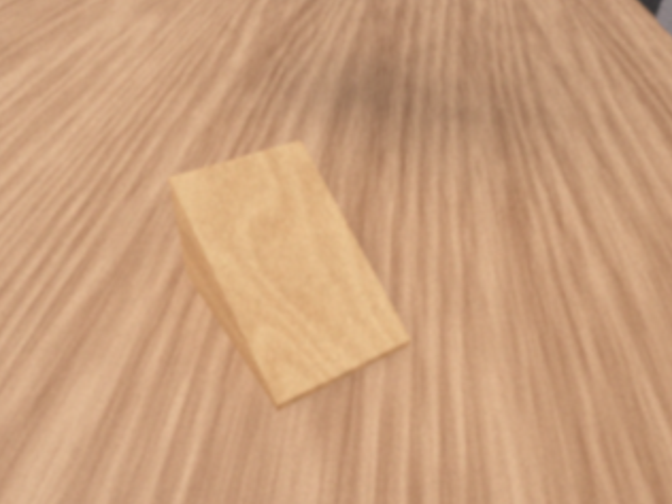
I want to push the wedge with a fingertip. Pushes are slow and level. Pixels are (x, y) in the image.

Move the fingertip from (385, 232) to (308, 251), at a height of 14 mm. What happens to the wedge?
It slides along with almost no turn.

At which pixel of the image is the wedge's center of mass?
(276, 260)

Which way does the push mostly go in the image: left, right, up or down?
left
